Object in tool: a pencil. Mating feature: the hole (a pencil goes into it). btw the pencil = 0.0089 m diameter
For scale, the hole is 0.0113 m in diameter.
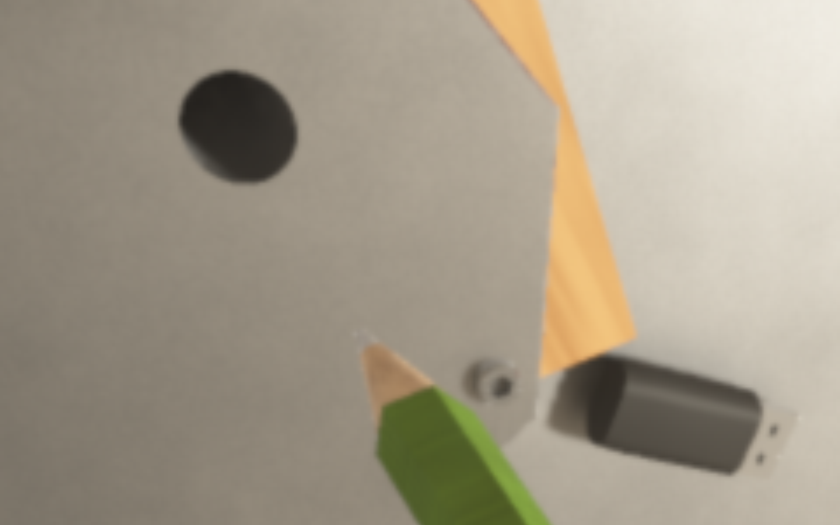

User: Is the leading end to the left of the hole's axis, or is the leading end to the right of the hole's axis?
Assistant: left
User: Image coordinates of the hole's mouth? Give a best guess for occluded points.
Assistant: (239, 128)
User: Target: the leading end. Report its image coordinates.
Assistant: (361, 334)
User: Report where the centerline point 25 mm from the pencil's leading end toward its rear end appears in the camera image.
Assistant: (464, 493)
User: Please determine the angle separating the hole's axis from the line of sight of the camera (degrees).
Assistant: 26°
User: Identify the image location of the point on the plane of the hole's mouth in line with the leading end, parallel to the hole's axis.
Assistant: (227, 123)
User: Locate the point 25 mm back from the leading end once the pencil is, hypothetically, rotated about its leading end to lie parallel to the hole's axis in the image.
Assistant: (462, 495)
